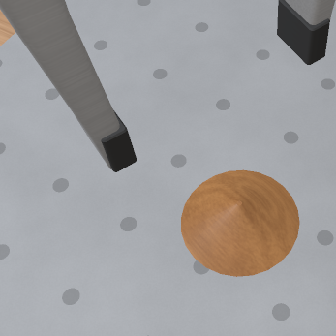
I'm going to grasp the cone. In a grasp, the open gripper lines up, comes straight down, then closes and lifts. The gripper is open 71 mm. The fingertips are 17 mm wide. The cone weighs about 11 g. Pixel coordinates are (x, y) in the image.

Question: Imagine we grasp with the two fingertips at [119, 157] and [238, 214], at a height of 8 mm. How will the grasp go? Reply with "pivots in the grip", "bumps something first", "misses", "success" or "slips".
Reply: bumps something first
